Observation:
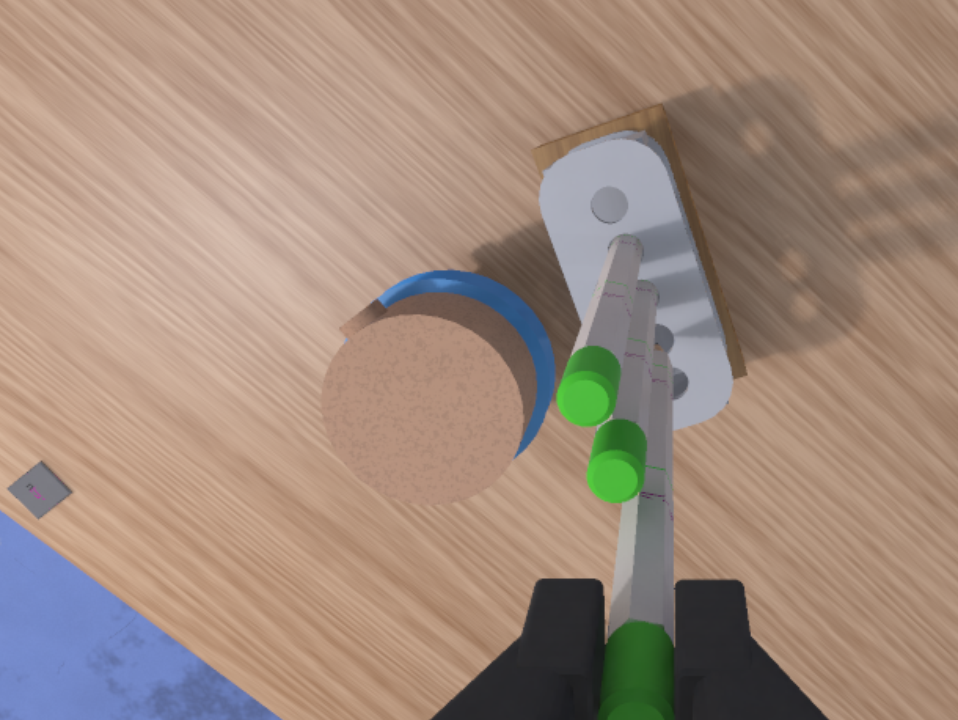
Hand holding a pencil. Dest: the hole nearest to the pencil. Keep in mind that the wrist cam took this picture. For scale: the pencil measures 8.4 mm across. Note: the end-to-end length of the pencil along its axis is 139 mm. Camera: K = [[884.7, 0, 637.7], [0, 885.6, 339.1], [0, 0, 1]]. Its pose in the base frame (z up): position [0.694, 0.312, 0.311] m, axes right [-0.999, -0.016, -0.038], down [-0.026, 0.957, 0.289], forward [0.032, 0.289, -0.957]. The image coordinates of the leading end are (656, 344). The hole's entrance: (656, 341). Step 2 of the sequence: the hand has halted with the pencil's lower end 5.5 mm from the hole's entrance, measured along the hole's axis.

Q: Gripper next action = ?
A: Shift the pencil 1 mm away from the camera. Then push it straight in.

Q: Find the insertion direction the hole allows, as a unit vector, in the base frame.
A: [0.00, 0.00, -1.00]

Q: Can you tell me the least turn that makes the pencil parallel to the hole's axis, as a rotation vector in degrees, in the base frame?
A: [0, 0, 0]

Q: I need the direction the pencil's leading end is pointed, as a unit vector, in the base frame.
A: [0.00, 0.00, -1.00]

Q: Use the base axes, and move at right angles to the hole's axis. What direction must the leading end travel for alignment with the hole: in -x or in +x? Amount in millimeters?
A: 0 mm
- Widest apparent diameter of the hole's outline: 36 px
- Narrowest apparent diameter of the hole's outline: 34 px
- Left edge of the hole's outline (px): (638, 339)
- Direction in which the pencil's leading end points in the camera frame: [0.04, -0.29, 0.96]
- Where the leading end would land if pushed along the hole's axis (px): (657, 338)
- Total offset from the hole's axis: 1 mm
